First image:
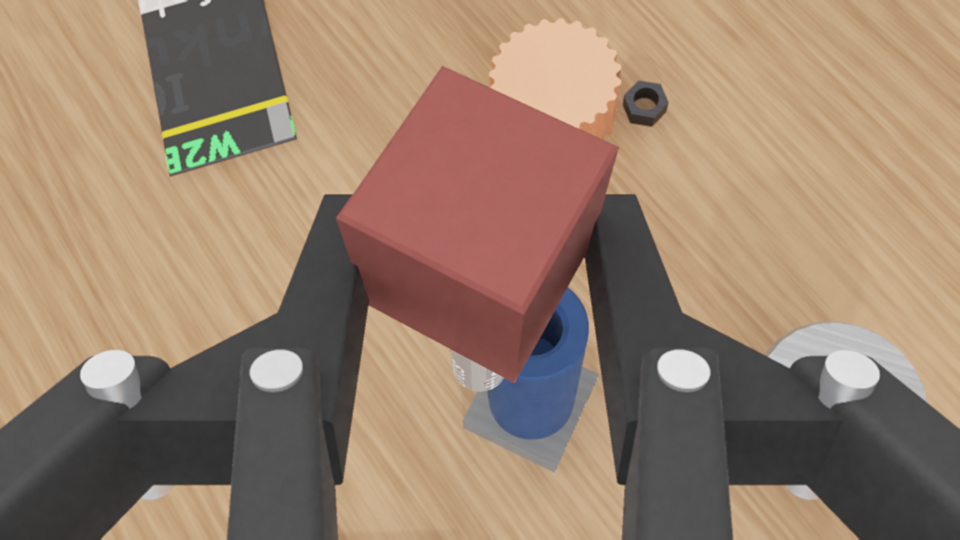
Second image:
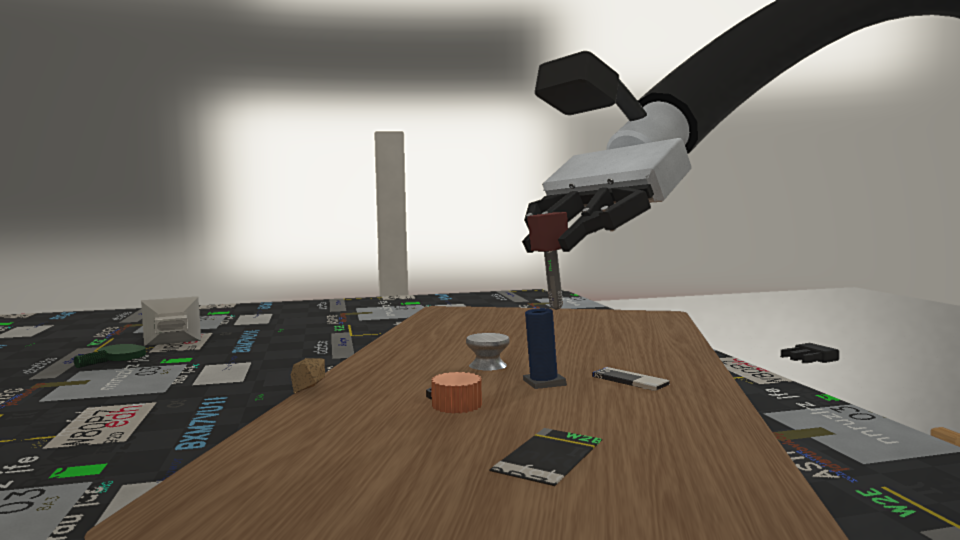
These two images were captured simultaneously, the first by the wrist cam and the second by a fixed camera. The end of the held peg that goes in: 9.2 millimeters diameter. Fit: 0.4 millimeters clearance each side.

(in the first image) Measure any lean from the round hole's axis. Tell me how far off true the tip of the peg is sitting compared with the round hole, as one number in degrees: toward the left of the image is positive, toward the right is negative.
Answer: 3°

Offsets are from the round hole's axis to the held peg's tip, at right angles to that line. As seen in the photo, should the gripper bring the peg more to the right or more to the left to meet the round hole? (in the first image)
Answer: It should bring it more to the right.

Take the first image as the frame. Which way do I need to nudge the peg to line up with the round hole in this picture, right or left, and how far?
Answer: Right, 9 mm

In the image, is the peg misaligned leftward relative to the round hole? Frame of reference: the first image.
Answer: Yes

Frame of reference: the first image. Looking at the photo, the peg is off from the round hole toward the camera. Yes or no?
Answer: Yes
